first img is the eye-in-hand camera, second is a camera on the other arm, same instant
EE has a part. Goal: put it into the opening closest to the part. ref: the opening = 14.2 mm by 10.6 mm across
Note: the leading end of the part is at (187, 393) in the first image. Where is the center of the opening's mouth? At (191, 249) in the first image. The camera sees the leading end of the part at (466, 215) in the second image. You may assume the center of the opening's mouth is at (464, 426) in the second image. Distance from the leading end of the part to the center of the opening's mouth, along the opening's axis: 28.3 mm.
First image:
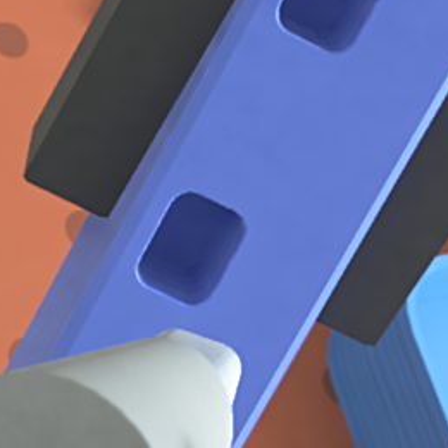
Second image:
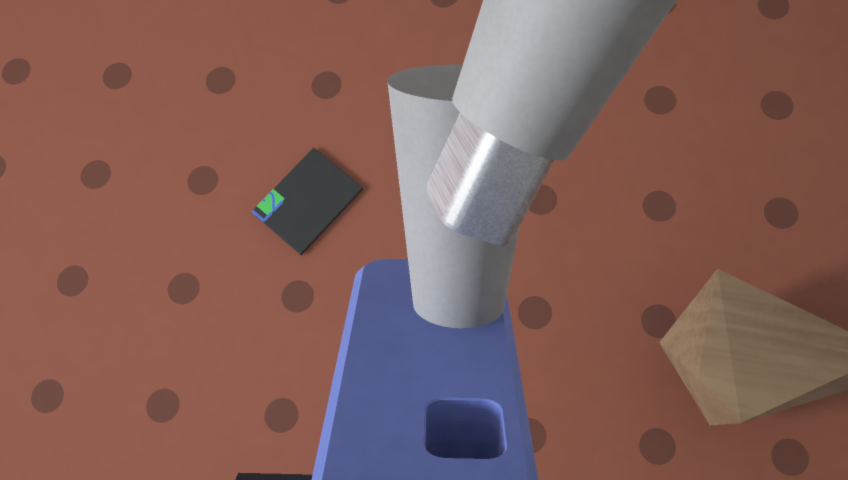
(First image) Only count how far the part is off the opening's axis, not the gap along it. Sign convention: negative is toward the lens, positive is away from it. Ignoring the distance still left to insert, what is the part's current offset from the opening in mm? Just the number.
5.8

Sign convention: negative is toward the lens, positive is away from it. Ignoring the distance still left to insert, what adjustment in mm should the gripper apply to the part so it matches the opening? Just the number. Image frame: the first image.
-5.8

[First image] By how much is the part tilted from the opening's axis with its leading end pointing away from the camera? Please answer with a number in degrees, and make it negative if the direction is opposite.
16

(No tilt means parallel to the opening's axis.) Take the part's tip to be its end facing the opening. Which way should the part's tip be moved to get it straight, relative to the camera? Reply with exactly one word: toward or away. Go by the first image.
toward

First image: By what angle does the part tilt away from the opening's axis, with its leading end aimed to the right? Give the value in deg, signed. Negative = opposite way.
16

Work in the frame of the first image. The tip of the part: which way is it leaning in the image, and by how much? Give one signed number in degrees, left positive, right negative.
-16°

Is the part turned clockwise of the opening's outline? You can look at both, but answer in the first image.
No.

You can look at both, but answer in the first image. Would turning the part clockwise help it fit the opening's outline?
Yes.
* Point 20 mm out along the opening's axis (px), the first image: (206, 310)
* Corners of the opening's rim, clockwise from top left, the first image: (180, 185), (253, 221), (201, 312), (129, 278)
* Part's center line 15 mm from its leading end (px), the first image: (152, 427)
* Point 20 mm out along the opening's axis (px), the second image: (469, 295)
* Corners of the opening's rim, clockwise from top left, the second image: (426, 397), (499, 399), (506, 458), (425, 456)
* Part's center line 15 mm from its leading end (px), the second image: (515, 115)
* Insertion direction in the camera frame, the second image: [-0.02, 0.93, 0.37]
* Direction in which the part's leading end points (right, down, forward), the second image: [-0.40, 0.84, 0.37]
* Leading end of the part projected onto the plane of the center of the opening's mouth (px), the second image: (459, 398)
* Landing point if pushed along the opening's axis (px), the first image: (169, 297)

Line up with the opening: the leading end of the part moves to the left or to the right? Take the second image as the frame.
Right

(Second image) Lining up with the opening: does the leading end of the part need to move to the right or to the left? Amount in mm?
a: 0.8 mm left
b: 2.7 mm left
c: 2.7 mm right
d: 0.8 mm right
d
